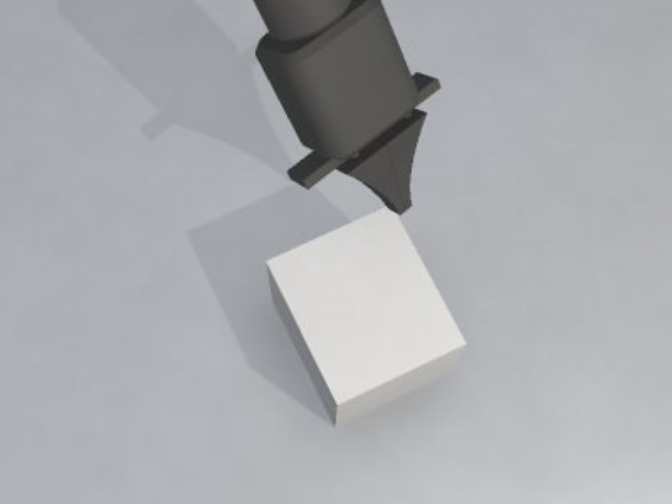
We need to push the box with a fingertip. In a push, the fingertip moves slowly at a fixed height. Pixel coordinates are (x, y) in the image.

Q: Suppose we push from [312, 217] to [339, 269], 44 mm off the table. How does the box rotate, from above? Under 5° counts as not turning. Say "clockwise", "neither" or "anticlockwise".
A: neither

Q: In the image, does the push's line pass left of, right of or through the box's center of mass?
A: Through it

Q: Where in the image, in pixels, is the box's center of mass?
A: [362, 320]
